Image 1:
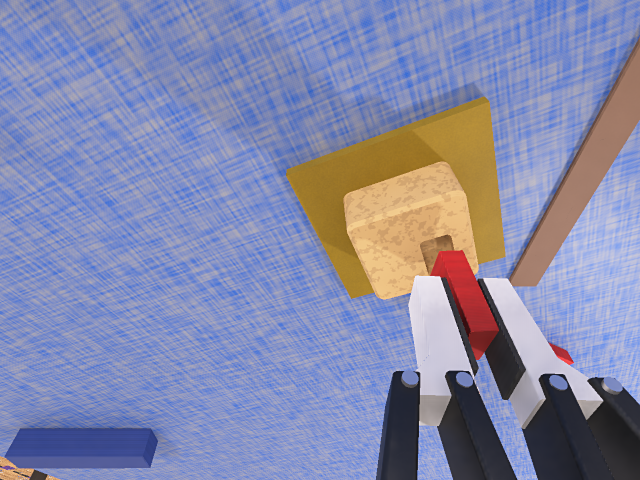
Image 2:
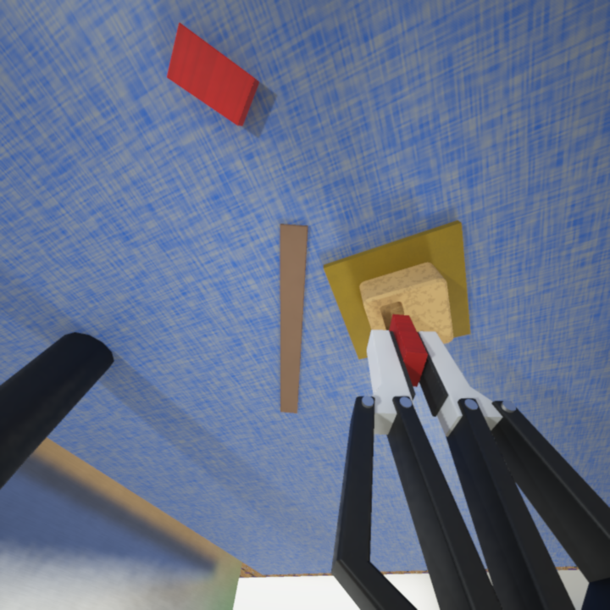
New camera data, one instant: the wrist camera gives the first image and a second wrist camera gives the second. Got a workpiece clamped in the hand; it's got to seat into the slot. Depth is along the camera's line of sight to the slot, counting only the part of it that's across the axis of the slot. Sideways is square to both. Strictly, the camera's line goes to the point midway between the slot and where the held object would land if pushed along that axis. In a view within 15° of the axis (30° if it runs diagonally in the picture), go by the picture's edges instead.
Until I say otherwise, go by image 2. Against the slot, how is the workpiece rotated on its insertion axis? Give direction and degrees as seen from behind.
Clockwise 23.1°

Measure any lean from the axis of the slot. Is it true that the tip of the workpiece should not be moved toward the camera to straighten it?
No

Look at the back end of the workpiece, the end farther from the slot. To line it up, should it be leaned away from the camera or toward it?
Away

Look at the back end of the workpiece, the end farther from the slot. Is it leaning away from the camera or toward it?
Toward it

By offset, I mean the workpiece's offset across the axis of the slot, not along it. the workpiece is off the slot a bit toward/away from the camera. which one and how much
away, 2.0 mm
